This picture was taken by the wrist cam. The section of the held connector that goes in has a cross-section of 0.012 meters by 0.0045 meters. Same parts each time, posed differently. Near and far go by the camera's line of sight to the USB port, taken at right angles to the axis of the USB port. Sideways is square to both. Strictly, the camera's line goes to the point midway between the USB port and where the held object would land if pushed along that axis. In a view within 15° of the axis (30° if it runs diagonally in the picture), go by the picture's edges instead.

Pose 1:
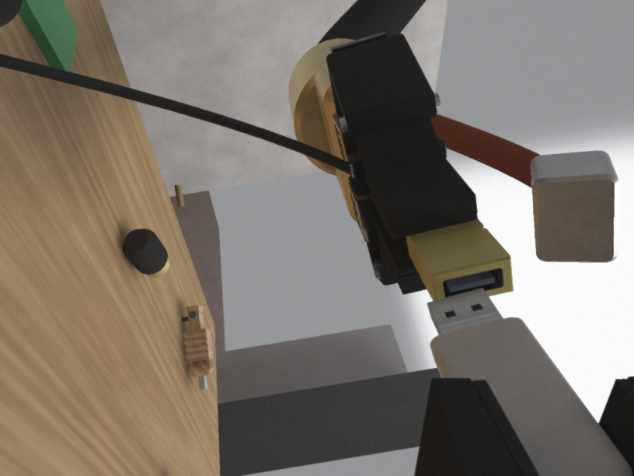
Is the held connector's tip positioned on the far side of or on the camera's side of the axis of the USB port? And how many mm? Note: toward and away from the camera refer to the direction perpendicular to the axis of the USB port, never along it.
far side, 0.2 mm
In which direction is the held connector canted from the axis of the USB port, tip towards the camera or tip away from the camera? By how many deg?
away, 3 deg
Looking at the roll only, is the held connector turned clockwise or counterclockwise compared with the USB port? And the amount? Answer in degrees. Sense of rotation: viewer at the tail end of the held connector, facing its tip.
counterclockwise, 4 deg
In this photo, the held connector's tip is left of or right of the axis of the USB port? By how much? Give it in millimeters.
left, 5.1 mm
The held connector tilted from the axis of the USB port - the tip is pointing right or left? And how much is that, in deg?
right, 1 deg
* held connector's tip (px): (456, 302)

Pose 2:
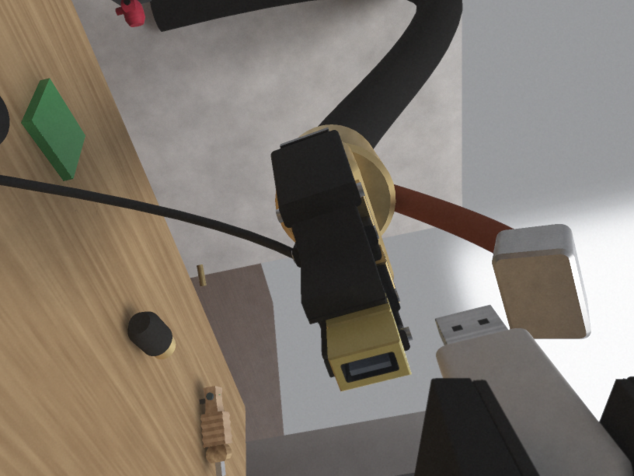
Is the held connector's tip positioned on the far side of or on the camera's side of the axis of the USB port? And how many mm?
camera's side, 5.3 mm
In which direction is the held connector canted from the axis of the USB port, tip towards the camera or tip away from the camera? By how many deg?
0 deg
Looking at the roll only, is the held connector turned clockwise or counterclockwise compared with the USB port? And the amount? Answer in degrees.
0 deg
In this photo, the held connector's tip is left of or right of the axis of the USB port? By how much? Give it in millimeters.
right, 23.1 mm
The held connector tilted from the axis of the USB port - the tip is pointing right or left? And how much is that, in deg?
0 deg
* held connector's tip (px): (464, 319)

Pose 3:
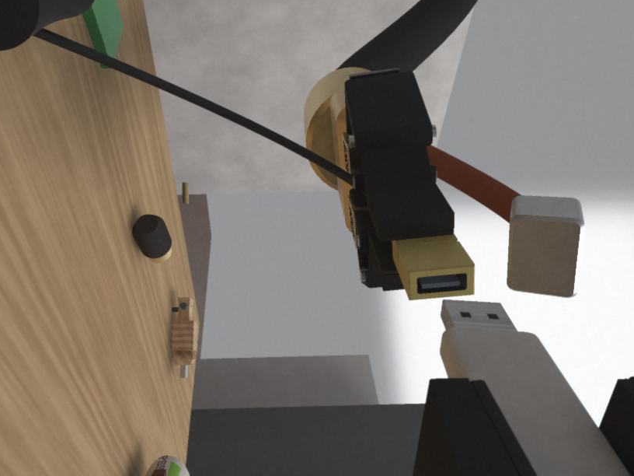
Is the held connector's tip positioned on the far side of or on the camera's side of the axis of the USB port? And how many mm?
camera's side, 6.5 mm
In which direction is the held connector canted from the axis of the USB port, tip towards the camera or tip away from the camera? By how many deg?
away, 4 deg
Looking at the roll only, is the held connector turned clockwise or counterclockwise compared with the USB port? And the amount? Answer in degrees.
clockwise, 8 deg
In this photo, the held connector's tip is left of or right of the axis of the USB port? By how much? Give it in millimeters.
right, 2.8 mm
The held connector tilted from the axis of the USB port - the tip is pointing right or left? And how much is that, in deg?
right, 2 deg
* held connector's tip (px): (469, 309)

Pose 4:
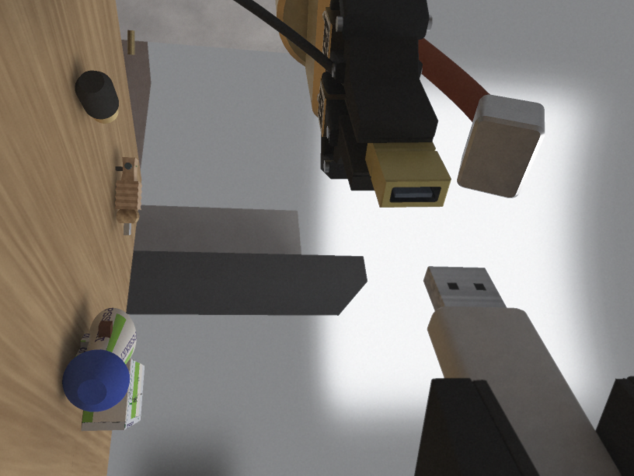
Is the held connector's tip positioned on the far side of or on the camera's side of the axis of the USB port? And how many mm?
camera's side, 2.5 mm
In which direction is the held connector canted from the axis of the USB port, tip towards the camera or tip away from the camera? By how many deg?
away, 3 deg
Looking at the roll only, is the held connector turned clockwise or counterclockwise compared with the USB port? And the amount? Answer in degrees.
clockwise, 3 deg
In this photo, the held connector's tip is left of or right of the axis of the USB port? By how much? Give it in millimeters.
right, 1.3 mm
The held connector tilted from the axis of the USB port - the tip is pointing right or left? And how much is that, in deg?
left, 2 deg
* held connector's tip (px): (453, 273)

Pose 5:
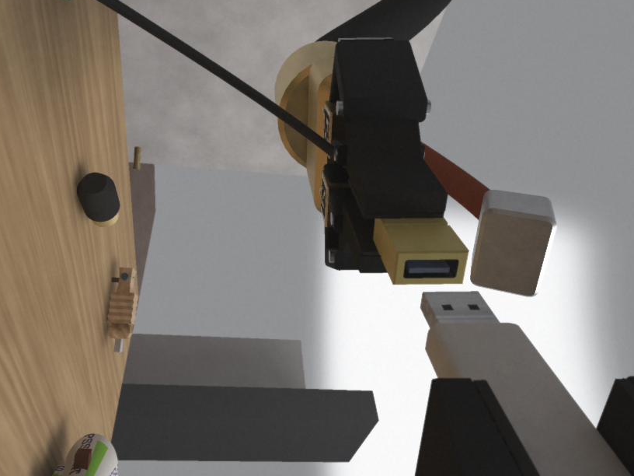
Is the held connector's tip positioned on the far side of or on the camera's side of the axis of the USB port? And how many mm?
0.0 mm
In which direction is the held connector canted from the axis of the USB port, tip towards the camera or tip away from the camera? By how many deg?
0 deg
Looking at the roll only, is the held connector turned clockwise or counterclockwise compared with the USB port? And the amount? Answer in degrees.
0 deg
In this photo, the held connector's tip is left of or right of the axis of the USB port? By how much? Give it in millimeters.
0.0 mm
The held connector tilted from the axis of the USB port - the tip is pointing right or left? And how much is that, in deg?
0 deg
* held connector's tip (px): (448, 299)

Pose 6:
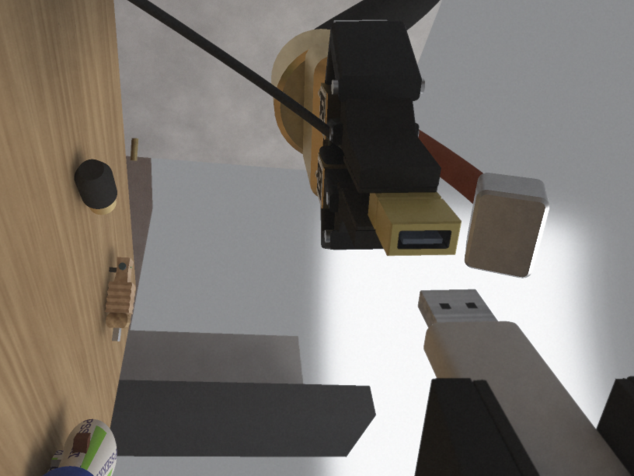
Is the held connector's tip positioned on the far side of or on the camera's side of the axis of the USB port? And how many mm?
far side, 4.0 mm
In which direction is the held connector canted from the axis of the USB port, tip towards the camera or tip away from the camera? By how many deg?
towards, 1 deg
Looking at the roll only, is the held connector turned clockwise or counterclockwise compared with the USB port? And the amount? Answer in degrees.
0 deg
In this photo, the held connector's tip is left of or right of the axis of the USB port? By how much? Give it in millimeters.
left, 2.5 mm
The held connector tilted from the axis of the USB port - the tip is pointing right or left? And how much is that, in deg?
0 deg
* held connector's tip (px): (446, 297)
